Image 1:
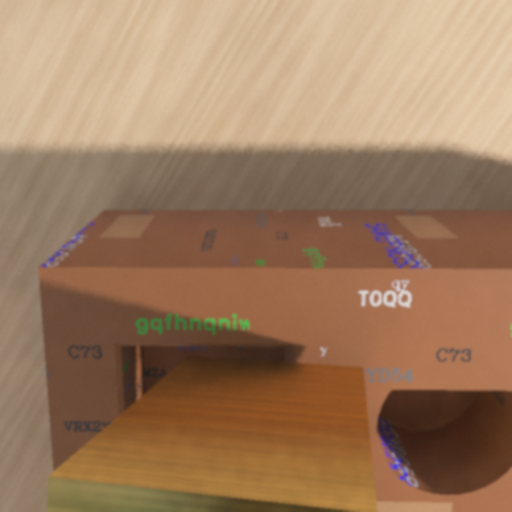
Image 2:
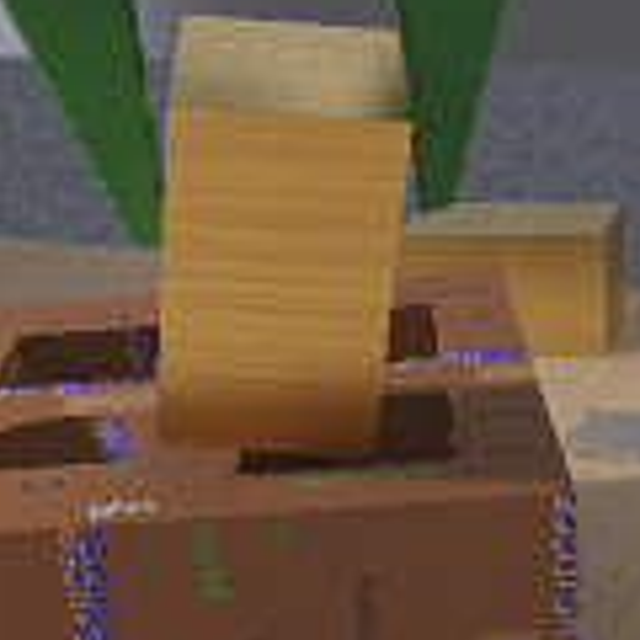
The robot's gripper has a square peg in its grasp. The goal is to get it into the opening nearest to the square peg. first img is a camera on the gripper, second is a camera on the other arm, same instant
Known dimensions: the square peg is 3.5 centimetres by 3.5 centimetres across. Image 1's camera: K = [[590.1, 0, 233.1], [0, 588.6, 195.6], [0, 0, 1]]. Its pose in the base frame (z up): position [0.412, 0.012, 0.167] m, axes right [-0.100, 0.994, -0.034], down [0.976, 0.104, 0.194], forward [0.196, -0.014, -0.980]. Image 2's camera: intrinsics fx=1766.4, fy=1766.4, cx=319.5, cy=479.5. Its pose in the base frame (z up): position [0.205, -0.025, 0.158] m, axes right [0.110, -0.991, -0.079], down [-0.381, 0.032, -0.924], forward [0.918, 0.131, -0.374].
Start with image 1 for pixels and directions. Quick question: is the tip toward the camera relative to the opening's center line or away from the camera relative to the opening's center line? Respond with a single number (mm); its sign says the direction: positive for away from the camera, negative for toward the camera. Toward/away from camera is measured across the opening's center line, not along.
0.0
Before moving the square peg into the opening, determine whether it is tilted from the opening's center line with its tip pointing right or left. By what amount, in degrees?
right, 10 deg
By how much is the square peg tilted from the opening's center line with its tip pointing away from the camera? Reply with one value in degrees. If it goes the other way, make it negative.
13
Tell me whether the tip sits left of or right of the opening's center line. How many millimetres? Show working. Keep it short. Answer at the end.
Tip at (272, 449), opening at (206, 425)
Gap along the axis ≈ 6.9 mm
Pushed straight in, it lands at (271, 429)
Its miss has a component of 64.9 px right
Scale that way ≈ 4.73 px/mm
Offset = 64.9 / 4.73 = 13.7 mm
So: right, 13.7 mm
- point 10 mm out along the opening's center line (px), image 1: (202, 455)
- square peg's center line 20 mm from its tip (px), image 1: (257, 495)
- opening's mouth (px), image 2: (351, 426)
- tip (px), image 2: (267, 392)
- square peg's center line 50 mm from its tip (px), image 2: (288, 117)
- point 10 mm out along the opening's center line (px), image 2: (347, 370)
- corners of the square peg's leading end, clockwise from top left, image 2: (171, 332), (368, 346), (372, 458), (155, 444)
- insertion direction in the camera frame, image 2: [0.08, 0.92, 0.37]
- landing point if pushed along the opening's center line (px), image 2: (271, 431)
